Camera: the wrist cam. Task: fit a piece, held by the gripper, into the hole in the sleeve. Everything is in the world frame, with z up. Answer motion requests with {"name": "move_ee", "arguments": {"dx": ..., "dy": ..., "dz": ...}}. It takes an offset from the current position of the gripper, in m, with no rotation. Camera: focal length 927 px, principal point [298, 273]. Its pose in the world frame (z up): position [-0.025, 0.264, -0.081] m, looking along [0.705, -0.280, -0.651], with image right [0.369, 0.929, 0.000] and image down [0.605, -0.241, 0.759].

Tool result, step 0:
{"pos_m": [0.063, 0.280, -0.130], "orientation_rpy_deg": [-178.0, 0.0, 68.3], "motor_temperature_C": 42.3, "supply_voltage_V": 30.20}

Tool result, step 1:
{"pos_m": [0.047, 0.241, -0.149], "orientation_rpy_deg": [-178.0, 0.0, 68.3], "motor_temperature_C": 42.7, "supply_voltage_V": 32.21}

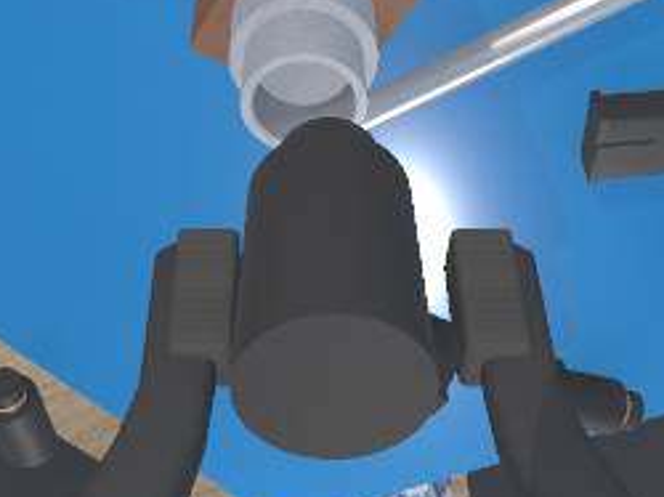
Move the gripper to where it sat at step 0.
{"name": "move_ee", "arguments": {"dx": 0.016, "dy": 0.039, "dz": 0.019}}
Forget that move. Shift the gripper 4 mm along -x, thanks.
{"name": "move_ee", "arguments": {"dx": -0.004, "dy": 0.000, "dz": 0.000}}
